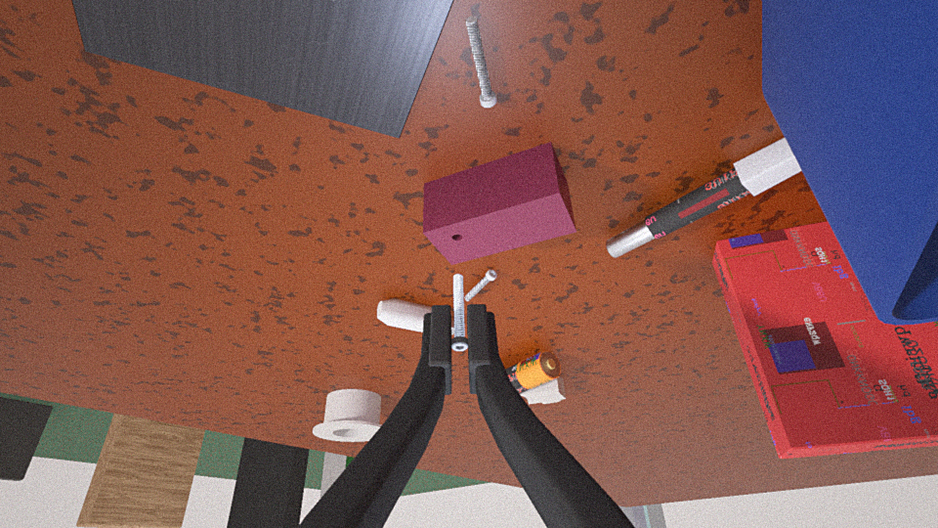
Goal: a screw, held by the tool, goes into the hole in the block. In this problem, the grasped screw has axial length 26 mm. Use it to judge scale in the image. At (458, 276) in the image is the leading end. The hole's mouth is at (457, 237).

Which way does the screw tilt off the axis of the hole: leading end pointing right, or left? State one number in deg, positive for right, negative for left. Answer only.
0
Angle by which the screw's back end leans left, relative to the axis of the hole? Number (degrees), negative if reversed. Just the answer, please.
0
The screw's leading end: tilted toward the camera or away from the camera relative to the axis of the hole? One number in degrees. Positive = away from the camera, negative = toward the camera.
8
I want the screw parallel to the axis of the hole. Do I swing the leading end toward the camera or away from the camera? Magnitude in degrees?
8° toward
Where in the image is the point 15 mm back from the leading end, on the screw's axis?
(459, 316)
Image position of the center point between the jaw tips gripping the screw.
(459, 319)
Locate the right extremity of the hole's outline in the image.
(462, 237)
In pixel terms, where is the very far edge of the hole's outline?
(457, 240)
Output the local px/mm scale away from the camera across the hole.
1.7
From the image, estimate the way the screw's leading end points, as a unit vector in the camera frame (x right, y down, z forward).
[-0.04, -0.77, 0.64]
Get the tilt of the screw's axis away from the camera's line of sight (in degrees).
51
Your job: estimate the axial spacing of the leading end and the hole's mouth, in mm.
15.7
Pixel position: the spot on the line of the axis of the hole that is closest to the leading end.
(458, 278)
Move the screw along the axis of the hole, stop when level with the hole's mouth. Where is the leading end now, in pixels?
(457, 235)
